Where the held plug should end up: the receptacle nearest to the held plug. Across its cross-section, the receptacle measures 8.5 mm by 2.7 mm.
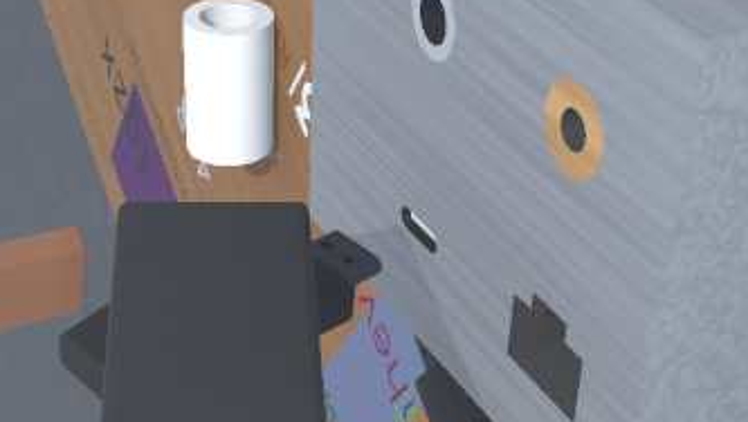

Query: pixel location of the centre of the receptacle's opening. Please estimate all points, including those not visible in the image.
(418, 229)
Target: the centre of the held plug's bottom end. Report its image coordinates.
(357, 251)
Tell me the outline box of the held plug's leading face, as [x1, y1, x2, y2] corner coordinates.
[333, 229, 383, 273]
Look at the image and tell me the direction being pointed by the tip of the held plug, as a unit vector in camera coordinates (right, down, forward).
[0.77, -0.38, 0.51]
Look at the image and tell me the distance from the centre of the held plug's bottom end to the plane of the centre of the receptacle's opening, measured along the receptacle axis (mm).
7.7
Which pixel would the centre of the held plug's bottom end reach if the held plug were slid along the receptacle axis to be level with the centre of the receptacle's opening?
(417, 236)
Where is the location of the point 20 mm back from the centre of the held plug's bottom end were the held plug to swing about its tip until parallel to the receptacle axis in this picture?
(195, 290)
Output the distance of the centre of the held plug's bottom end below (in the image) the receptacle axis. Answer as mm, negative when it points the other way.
0.8
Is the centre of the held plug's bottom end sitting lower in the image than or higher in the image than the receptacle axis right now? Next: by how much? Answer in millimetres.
0.8 mm lower
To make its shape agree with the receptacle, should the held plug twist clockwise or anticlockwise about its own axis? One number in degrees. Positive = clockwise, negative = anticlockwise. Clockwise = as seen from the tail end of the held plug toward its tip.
-4
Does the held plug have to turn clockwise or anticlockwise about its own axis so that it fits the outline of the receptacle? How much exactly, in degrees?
4° anticlockwise
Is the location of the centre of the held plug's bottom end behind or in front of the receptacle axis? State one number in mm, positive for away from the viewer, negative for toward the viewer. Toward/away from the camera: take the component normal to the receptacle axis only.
0.7
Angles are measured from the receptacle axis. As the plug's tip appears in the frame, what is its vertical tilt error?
Tip tilted up
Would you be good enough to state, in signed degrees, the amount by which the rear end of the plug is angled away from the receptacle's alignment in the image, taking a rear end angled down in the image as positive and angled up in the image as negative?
+10°
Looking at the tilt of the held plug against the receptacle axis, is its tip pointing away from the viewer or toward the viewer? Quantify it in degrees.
14° away
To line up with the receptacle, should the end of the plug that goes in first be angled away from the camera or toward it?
toward
